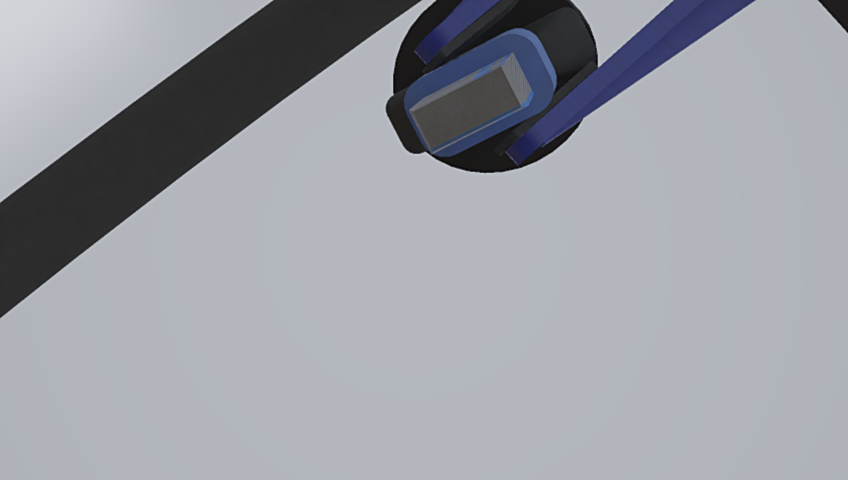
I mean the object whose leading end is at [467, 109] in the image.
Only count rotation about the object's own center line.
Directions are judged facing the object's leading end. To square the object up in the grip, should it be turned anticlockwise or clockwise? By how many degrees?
Anticlockwise, 16°
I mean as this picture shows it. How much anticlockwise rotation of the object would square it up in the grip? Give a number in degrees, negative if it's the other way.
16
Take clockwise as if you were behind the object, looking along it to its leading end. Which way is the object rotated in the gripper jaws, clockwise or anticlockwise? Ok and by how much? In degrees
Anticlockwise, 16°
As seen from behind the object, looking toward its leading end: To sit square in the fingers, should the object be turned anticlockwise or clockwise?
Clockwise
